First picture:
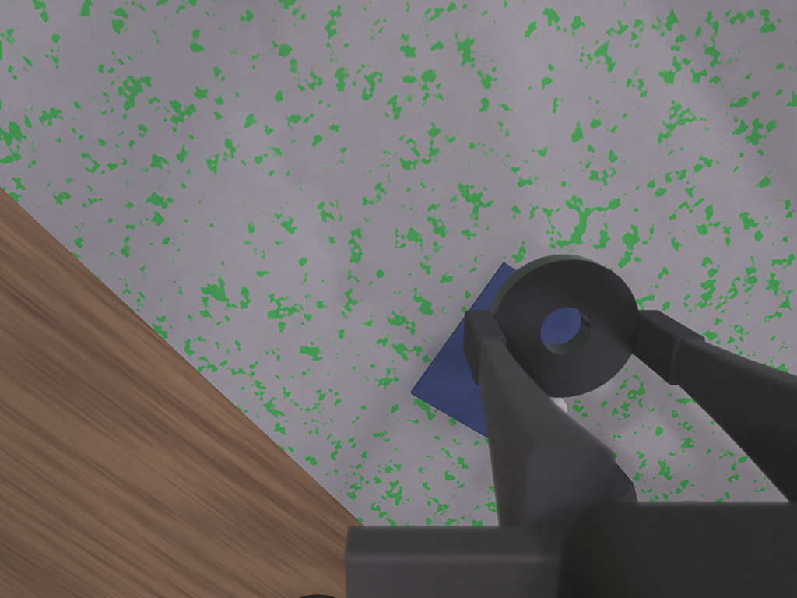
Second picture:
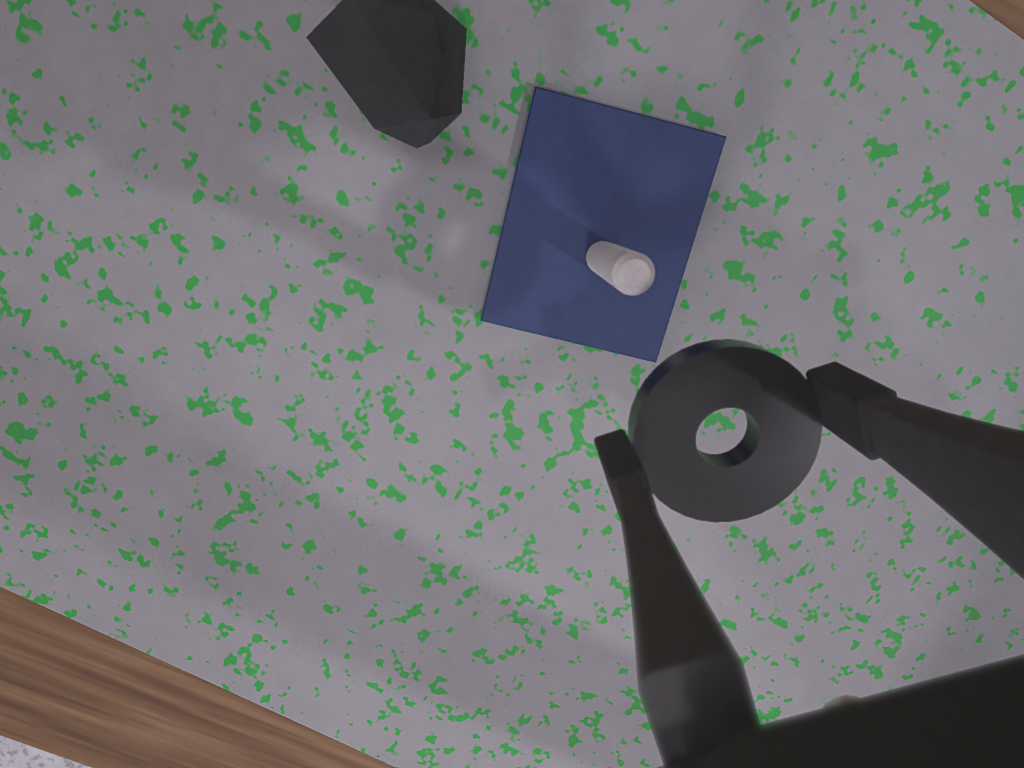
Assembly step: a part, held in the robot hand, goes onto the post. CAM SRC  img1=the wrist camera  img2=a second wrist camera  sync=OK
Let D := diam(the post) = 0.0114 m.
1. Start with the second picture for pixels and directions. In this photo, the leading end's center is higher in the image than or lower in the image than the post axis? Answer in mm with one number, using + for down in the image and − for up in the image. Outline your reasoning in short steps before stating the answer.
Leading end at (716, 426), post at (634, 274)
Gap along the axis ≈ 14.5 mm
Pushed straight on, it lands at (700, 408)
Its miss has a component of 134.2 px down in the image
Scale that way ≈ 3.64 px/mm
Offset = 134.2 / 3.64 = 36.9 mm
Answer: 36.9
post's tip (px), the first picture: (553, 412)
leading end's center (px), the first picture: (557, 322)
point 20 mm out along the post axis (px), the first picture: (571, 443)
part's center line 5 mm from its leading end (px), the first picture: (562, 327)
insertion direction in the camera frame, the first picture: [0.00, -0.28, 0.96]
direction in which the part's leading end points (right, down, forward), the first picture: [0.00, -0.27, 0.96]
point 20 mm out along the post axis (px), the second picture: (651, 283)
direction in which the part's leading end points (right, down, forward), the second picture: [0.00, -0.27, 0.96]
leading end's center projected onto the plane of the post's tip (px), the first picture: (544, 308)

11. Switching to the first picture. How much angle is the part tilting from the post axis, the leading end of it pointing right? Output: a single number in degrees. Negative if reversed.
0
